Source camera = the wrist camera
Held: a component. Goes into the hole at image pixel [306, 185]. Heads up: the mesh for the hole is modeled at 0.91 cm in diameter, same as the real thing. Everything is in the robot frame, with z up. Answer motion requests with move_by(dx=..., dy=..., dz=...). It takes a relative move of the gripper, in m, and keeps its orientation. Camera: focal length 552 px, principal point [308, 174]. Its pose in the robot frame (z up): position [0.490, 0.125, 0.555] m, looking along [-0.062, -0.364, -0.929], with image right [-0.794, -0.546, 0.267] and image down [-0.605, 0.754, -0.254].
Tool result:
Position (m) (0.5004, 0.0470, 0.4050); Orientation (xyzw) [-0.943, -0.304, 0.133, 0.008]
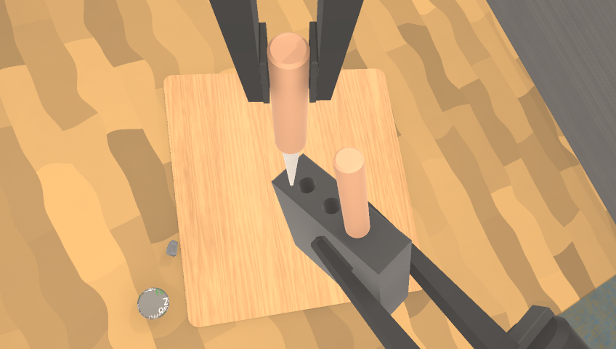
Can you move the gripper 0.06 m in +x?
move_by(dx=0.0600, dy=0.0000, dz=0.0000)

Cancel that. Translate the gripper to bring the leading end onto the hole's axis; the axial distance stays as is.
move_by(dx=0.0023, dy=-0.0116, dz=-0.0012)
